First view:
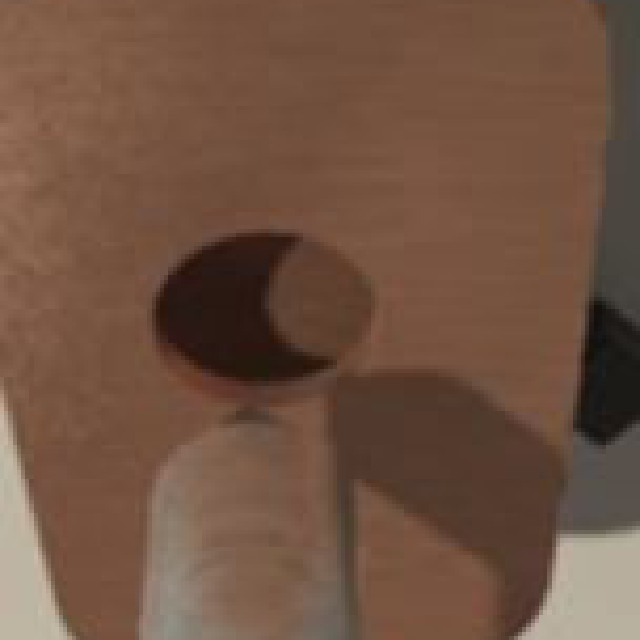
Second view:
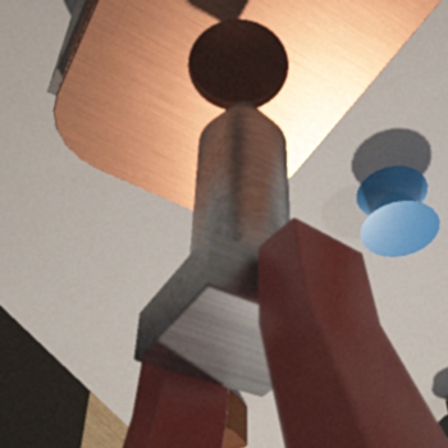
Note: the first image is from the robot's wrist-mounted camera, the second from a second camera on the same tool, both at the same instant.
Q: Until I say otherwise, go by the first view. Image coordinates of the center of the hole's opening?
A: [265, 323]

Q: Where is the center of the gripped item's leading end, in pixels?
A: [255, 429]

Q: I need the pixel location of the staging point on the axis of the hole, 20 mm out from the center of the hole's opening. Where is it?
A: [269, 443]

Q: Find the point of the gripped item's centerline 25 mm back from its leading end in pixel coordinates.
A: [252, 597]

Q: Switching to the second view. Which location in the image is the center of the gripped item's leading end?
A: [243, 112]

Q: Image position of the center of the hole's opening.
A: [238, 68]

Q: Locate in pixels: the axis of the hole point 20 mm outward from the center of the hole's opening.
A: [238, 115]

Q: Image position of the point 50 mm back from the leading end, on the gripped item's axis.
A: [240, 281]

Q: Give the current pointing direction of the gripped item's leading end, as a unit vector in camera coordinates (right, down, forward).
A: [0.00, -0.83, 0.56]

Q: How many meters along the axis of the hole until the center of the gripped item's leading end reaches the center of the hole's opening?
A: 0.0176 m

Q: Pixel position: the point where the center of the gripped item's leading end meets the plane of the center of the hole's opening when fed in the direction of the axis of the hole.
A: [243, 70]

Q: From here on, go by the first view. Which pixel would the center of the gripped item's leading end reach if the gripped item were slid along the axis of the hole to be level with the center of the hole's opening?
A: [253, 324]

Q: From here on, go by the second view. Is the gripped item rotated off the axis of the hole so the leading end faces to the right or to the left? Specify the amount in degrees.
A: right, 1°

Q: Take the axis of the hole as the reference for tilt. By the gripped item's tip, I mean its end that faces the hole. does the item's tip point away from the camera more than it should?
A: no

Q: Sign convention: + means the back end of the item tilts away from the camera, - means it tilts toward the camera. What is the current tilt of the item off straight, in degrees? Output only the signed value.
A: +4

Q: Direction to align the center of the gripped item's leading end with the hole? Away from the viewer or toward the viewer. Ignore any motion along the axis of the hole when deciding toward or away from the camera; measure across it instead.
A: toward

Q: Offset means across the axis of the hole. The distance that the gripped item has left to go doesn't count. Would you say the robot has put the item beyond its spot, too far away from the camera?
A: Yes

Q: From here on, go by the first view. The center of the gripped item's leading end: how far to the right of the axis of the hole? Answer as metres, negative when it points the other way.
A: -0.0014

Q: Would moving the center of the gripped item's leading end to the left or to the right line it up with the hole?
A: right
